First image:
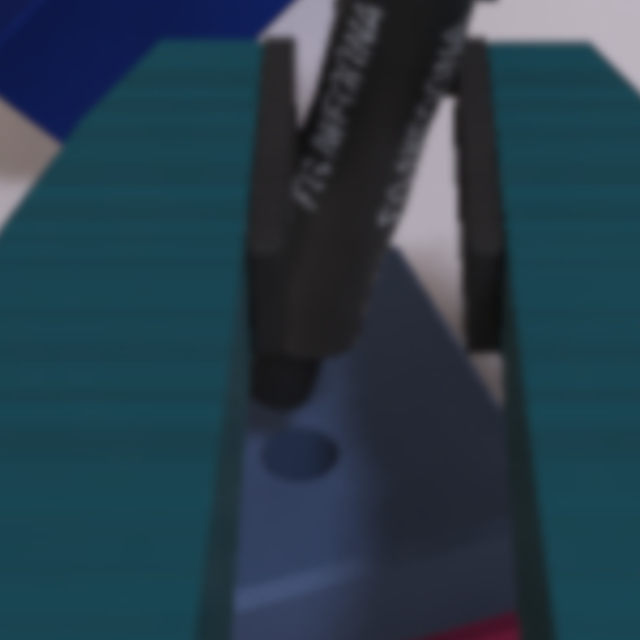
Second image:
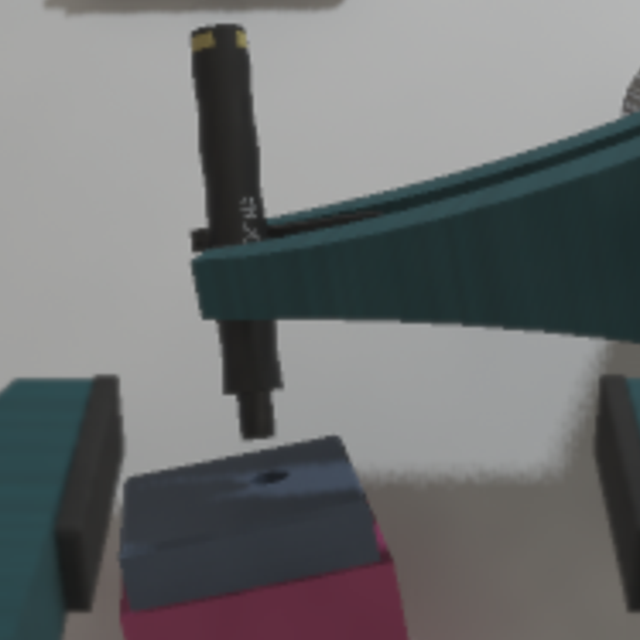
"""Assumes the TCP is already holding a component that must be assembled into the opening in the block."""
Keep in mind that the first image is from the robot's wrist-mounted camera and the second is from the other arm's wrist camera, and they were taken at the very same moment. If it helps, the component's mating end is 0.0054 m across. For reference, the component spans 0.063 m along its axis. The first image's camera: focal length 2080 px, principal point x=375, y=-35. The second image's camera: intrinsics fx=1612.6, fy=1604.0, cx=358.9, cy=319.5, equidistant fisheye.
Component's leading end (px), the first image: x=276, y=387
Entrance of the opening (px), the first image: x=299, y=454
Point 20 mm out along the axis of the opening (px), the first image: x=294, y=247
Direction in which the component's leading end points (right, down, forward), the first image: [-0.28, 0.84, 0.47]
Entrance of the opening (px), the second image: x=270, y=477
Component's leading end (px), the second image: x=258, y=439
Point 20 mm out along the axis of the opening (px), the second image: x=244, y=352
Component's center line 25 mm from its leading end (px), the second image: x=241, y=274
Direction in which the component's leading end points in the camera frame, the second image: [0.11, 0.99, -0.06]
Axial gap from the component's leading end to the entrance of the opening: 7 mm
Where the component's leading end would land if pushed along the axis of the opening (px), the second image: x=267, y=481
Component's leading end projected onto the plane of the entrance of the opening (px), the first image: x=278, y=455

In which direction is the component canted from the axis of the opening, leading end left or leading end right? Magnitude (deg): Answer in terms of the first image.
16° left
